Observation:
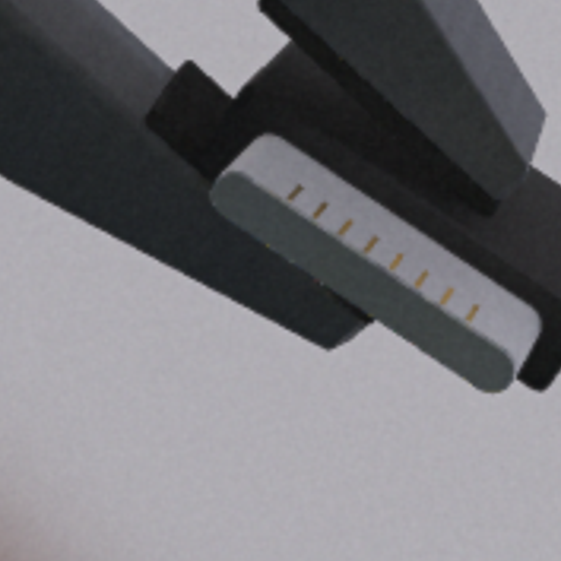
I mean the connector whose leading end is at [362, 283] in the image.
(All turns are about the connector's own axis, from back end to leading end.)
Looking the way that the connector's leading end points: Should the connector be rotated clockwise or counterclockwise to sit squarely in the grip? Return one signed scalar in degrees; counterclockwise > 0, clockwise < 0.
12
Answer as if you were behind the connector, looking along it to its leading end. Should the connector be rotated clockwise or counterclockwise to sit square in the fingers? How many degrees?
12° counterclockwise
